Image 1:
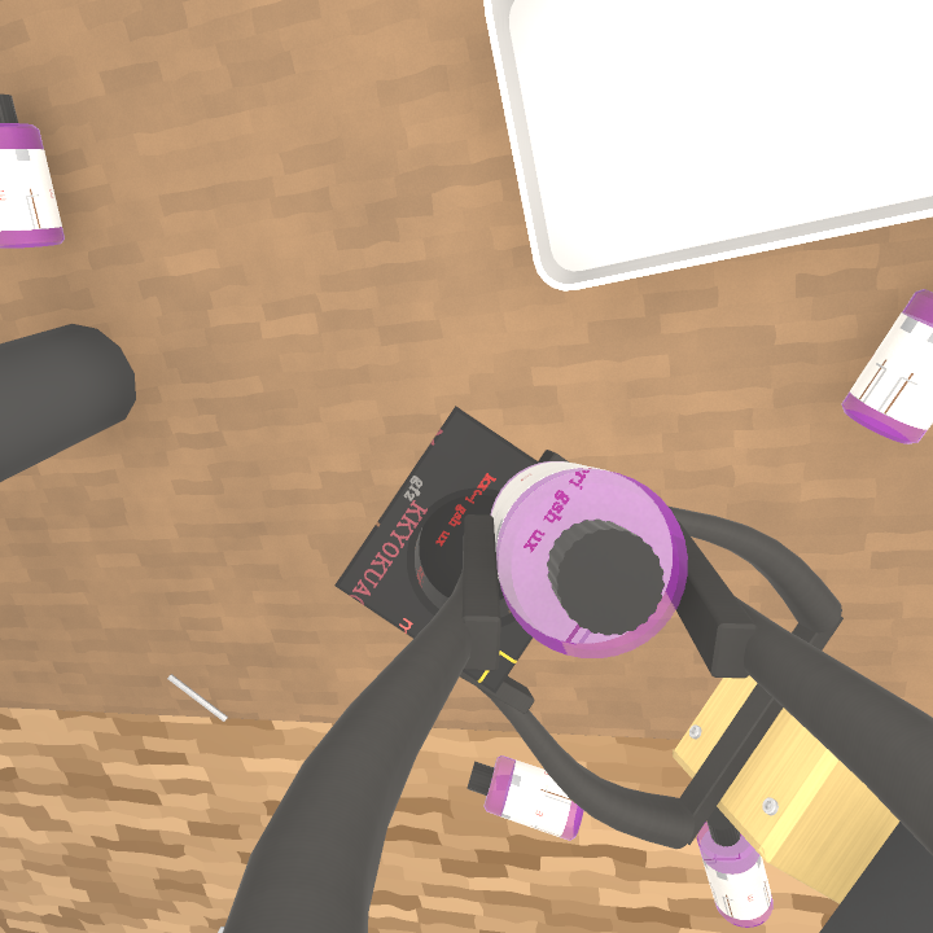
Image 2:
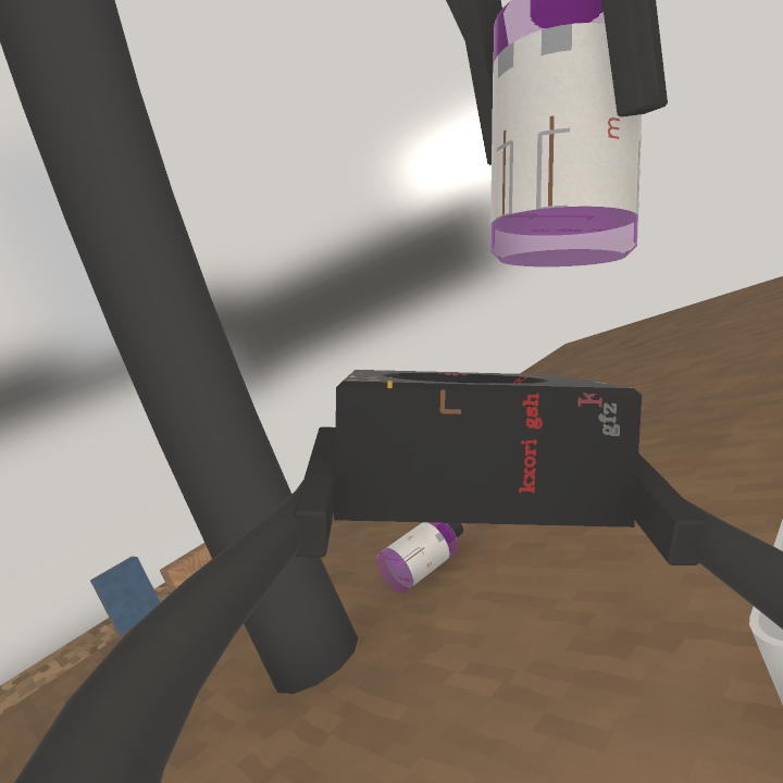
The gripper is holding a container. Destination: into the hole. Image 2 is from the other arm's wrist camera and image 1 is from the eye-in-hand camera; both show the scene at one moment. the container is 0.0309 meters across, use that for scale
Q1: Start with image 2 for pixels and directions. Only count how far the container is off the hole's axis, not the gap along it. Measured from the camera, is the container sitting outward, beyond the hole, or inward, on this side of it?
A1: Inward
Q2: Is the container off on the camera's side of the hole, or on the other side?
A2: the camera's side
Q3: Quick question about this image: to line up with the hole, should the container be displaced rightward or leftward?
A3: It should be displaced leftward.
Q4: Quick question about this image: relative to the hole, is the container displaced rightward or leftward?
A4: It's displaced rightward.
